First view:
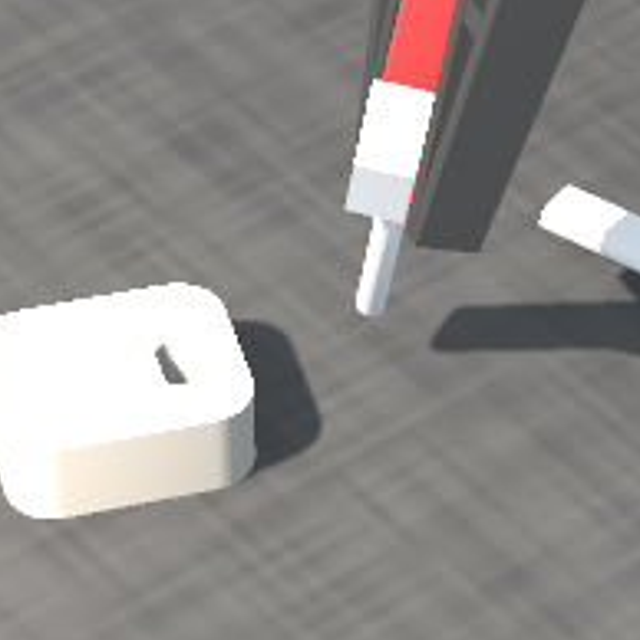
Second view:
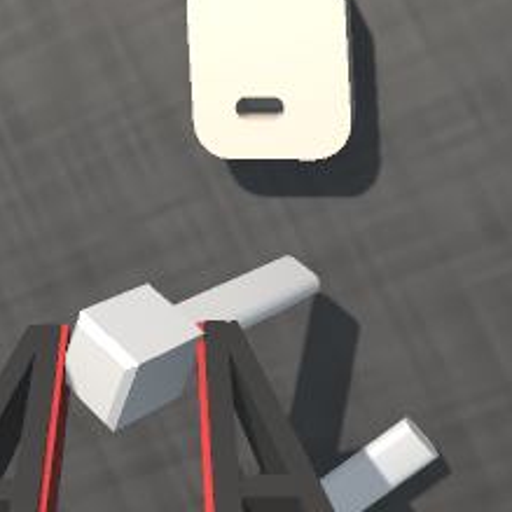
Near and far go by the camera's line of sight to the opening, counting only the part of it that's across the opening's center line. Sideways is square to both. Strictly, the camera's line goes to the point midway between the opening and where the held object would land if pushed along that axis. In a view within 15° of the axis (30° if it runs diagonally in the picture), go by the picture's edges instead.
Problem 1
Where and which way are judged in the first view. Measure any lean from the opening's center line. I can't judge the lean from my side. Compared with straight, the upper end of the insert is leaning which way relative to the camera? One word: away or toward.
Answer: toward
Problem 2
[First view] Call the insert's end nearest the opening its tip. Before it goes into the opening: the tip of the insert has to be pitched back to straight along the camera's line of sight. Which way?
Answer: Toward the lens
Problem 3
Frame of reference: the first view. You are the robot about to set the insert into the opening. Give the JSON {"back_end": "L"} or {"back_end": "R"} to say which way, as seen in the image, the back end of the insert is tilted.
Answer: {"back_end": "R"}
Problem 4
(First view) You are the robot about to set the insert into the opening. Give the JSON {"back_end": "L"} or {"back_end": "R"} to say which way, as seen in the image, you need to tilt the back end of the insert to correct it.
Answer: {"back_end": "L"}
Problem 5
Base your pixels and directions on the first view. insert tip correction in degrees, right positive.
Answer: 4.1
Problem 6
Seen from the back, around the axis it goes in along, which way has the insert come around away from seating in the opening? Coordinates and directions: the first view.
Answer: Clockwise
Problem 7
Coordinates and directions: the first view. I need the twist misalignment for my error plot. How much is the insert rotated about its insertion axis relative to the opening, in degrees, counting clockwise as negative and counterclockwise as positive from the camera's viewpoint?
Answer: -26.3°
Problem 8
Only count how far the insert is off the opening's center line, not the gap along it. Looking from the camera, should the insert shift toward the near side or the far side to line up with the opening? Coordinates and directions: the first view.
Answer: Near side
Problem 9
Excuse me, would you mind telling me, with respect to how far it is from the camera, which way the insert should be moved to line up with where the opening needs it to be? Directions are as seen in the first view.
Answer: Nearer the camera
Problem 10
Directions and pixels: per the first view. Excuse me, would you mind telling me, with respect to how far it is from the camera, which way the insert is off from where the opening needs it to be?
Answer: Too far from the camera
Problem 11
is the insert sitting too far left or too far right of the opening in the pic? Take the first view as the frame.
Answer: too far right
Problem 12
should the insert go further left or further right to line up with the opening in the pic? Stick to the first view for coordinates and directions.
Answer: further left
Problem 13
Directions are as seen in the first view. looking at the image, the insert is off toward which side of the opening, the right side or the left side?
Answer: the right side
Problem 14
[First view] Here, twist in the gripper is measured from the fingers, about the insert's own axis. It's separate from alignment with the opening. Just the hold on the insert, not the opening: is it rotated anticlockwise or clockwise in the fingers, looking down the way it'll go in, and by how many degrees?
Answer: Clockwise, 25.7°
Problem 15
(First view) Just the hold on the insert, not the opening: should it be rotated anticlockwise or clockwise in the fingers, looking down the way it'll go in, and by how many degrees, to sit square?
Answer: Anticlockwise, 25.7°
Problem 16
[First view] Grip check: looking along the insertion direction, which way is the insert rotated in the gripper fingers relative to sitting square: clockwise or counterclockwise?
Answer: Clockwise
